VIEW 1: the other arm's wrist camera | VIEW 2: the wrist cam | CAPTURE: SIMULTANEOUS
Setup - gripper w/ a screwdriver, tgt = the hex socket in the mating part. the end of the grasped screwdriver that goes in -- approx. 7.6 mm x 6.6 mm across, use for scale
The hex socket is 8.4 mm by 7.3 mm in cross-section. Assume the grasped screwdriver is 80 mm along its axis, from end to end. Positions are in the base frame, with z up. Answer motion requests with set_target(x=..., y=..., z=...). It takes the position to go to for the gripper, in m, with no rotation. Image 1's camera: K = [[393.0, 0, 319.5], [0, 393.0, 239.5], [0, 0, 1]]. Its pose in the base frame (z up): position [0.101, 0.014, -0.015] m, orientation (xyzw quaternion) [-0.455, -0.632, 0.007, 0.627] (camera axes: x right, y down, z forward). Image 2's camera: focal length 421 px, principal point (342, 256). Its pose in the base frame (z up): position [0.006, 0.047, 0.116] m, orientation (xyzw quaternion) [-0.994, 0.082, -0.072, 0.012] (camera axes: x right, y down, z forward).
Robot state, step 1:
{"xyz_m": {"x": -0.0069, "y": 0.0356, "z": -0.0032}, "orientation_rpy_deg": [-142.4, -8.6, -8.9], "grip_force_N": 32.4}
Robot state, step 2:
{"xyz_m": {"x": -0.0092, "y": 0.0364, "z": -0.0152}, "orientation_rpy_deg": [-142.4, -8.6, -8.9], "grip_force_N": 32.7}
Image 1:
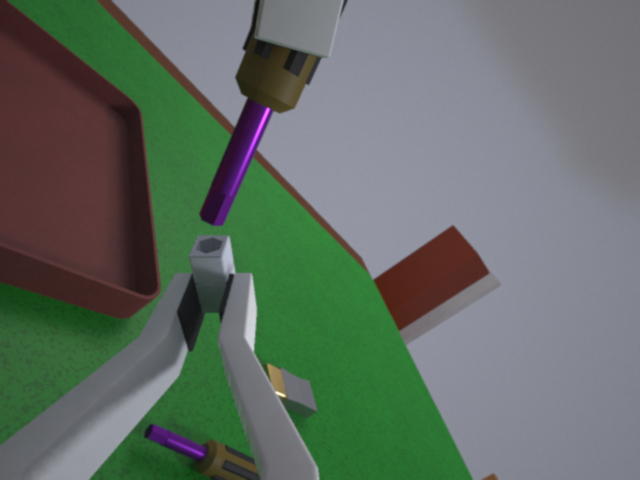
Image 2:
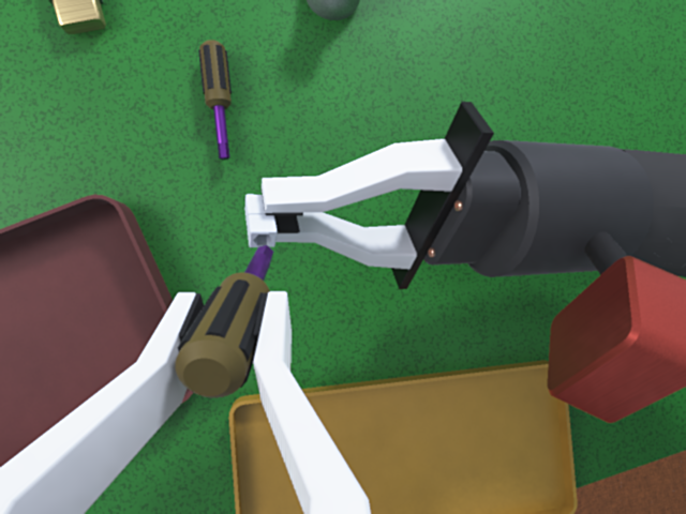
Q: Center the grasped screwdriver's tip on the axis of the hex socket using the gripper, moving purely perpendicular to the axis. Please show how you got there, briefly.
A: Now at {"x": -0.0092, "y": 0.0364, "z": -0.0152}
Move by {"x": -0.0003, "y": -0.0010, "z": -0.0013}
x: -0.0092 - 0.0003 = -0.0095
y: 0.0364 - 0.0010 = 0.0354
z: -0.0152 - 0.0013 = -0.0165
Answer: set_target(x=-0.0095, y=0.0354, z=-0.0165)
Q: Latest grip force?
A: 32.7 N
